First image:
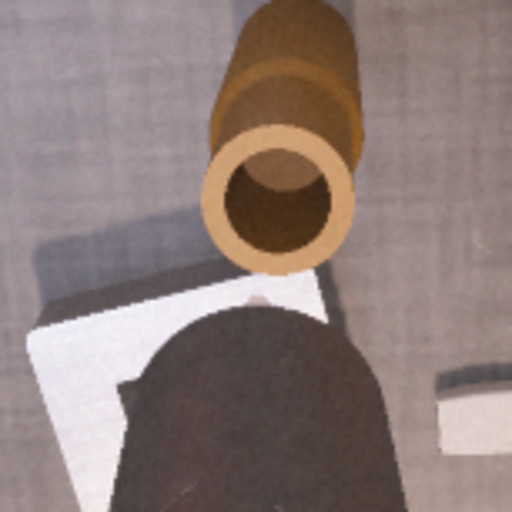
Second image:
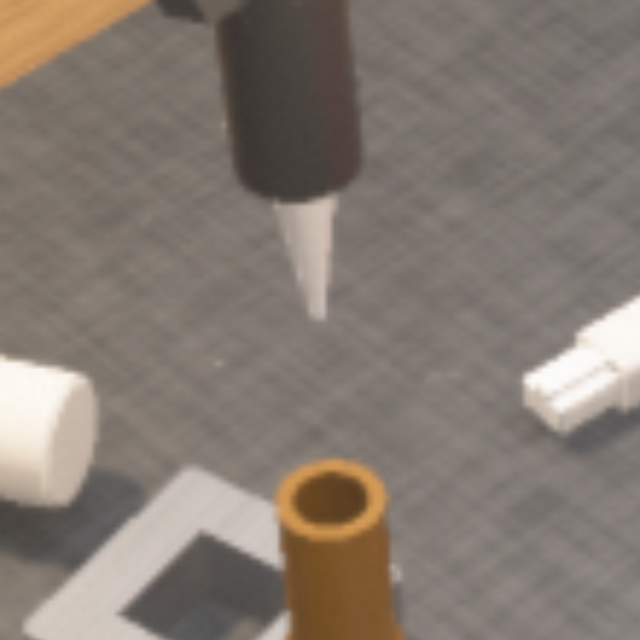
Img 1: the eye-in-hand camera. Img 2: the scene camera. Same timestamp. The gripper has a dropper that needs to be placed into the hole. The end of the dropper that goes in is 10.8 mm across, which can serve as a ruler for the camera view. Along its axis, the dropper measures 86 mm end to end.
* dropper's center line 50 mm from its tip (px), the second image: (285, 57)
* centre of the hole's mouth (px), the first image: (277, 201)
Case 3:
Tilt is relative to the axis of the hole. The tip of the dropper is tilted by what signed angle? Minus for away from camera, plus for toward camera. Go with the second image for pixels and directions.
-2°
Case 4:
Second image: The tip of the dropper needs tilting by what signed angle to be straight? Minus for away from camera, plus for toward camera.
+2°
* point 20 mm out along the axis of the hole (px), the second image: (322, 407)
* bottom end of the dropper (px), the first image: (257, 305)
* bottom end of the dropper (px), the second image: (317, 314)
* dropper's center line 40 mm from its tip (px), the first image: (257, 476)
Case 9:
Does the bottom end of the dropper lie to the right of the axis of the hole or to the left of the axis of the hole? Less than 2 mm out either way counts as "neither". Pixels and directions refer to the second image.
neither
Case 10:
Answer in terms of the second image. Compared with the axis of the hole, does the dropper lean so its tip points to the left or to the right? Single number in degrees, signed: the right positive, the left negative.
+1
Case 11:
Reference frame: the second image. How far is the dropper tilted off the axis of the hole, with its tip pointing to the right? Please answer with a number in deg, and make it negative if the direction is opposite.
+1
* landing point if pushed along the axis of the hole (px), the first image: (272, 201)
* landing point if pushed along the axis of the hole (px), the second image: (333, 497)
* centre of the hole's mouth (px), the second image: (330, 499)
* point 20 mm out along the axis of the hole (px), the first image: (271, 249)
